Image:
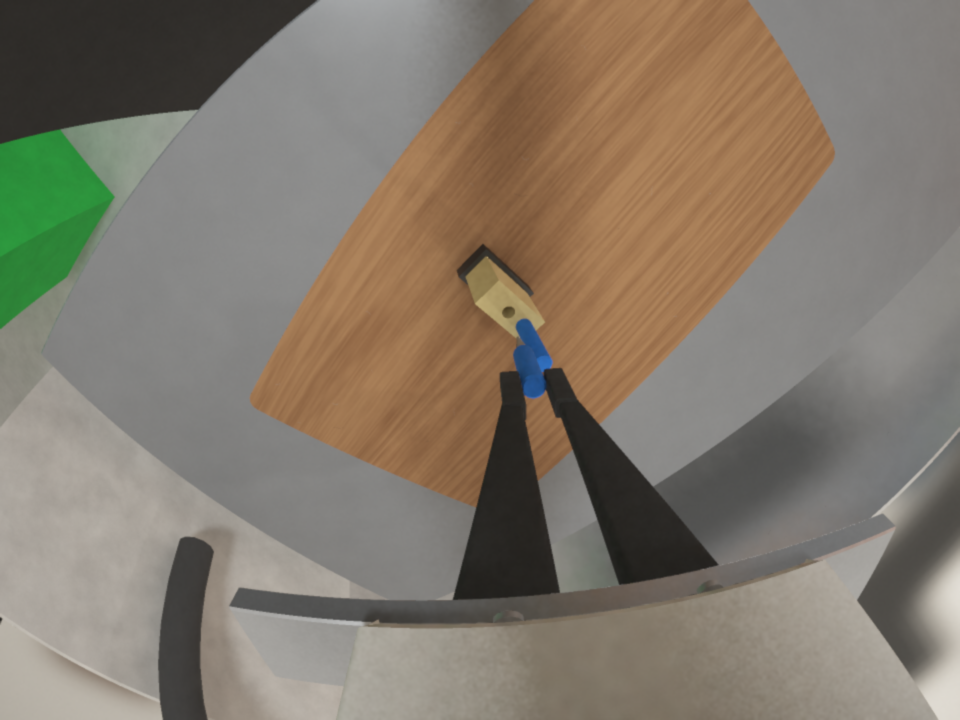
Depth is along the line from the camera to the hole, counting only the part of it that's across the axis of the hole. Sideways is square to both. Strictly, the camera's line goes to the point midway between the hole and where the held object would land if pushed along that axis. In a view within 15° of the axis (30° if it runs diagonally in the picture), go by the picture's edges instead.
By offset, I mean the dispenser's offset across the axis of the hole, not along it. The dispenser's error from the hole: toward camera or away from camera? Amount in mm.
Away from camera, 5.3 mm.

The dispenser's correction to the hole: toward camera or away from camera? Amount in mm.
Toward camera, 5.3 mm.

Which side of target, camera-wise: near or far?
Far.

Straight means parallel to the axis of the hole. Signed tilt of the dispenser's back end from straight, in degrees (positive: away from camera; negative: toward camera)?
-17.0°

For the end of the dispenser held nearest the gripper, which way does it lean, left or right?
left
